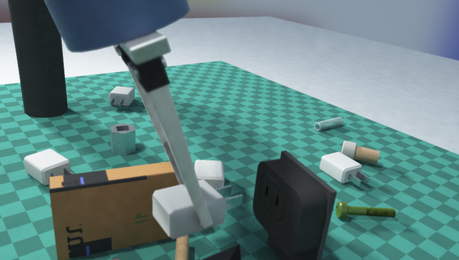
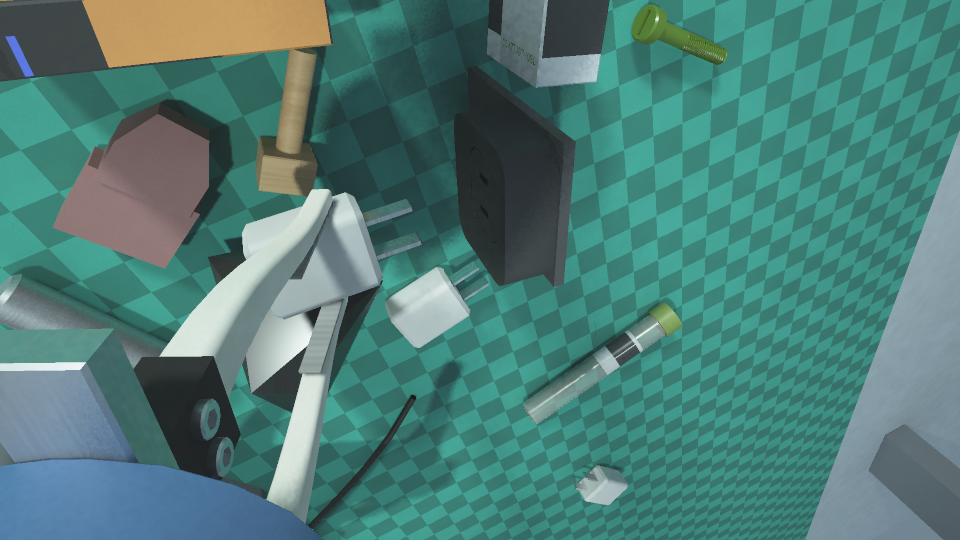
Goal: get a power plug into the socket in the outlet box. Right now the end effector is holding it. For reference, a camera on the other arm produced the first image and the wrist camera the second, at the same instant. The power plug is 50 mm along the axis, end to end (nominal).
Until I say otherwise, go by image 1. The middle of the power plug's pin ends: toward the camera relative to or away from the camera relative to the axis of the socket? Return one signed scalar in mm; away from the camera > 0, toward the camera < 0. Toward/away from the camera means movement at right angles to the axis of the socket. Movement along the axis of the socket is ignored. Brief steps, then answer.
Image 1: tip at (236, 194), socket at (271, 196)
Image 2: tip at (415, 221), socket at (483, 195)
Let g be the gap along the axis, d the offset away from image 1's camera, and s the offset downward in image 1
s ≈ -5.3 mm
In image 1 it looks 21.1 mm out along the axis: 0.87 g + 0.49 d + 0.01 s = 21.1
In image 2 it looks 3.2 mm across the axis (down is positive): -0.99 d + 0.11 s = 3.2
Solving: g = 26.5 mm, d = -3.8 mm
=> -3.8
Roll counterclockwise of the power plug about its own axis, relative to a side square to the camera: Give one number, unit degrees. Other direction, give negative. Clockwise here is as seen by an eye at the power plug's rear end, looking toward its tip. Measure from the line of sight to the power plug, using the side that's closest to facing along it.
-35
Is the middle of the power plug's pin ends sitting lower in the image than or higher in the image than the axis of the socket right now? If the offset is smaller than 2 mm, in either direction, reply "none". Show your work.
Tip at (236, 194), socket at (271, 196)
Gap along the axis ≈ 26.5 mm
Pushed straight in, it lands at (273, 187)
Its miss has a component of 8.3 px up in the image
Scale that way ≈ 1.56 px/mm
Offset = 8.3 / 1.56 = 5.3 mm
=> Higher
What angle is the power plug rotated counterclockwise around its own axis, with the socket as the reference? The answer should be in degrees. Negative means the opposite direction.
3
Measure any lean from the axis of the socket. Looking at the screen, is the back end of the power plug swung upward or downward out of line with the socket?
downward
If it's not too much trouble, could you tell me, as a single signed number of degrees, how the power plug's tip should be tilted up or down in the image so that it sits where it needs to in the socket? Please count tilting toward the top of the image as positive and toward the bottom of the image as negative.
-4°
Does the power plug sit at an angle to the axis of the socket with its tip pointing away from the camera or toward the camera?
Away
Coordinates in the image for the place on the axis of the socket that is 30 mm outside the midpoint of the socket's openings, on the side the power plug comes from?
(230, 204)
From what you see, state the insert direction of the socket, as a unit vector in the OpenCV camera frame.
[0.90, -0.10, 0.42]
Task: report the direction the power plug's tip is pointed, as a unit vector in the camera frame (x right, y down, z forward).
[0.84, -0.14, 0.52]
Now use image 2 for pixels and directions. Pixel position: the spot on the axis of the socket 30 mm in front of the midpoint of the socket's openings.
(399, 214)
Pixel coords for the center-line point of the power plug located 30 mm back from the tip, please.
(324, 252)
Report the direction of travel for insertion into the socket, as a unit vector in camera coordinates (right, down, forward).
[0.93, -0.25, 0.26]
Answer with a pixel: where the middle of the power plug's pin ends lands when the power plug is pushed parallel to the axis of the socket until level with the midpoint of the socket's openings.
(491, 203)
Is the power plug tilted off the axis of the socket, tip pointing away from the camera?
No
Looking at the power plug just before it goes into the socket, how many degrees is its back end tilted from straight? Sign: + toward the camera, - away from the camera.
-3°
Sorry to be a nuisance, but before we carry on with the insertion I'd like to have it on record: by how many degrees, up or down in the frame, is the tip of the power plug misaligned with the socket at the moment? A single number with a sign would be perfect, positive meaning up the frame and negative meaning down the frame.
+6°
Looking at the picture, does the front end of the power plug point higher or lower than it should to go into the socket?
higher
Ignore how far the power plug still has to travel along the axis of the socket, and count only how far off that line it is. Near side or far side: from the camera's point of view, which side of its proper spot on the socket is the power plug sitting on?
Near side
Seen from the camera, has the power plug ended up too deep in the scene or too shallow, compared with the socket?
Too shallow
